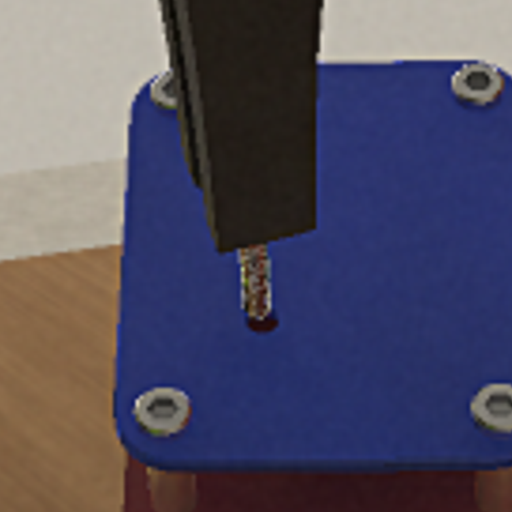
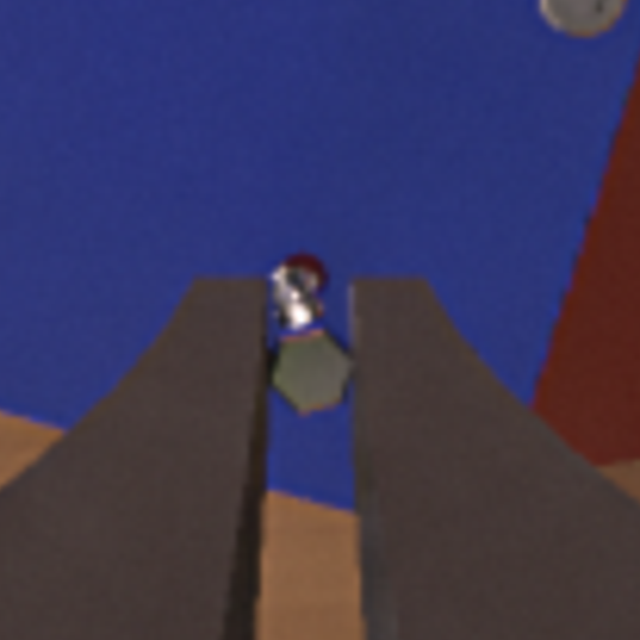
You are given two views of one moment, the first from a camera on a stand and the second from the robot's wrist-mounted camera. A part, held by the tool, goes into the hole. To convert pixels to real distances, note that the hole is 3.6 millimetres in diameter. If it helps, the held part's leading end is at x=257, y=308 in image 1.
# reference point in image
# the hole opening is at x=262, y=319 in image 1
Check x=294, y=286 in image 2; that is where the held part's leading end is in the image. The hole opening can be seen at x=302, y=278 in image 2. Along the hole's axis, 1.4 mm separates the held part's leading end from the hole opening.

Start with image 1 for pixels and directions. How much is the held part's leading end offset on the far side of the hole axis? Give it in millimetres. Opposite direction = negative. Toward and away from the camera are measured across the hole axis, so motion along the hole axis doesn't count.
+0.5
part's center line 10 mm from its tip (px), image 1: x=253, y=253
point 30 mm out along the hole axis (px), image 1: x=246, y=136
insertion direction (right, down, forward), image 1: [0.10, 0.72, 0.69]
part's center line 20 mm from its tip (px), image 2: x=308, y=356
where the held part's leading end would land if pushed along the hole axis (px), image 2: x=294, y=282
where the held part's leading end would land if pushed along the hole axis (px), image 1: x=258, y=316
